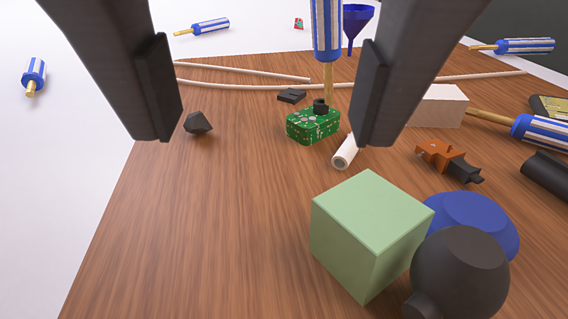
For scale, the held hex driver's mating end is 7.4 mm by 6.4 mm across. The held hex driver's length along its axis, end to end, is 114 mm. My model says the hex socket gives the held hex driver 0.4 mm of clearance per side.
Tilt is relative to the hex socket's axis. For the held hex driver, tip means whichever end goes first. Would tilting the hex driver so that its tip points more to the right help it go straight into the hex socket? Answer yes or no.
no
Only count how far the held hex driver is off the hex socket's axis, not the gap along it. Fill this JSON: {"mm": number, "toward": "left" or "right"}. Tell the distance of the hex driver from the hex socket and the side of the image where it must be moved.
{"mm": 6.8, "toward": "left"}
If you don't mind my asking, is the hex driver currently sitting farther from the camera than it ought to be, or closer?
closer
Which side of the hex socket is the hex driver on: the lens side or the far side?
the lens side
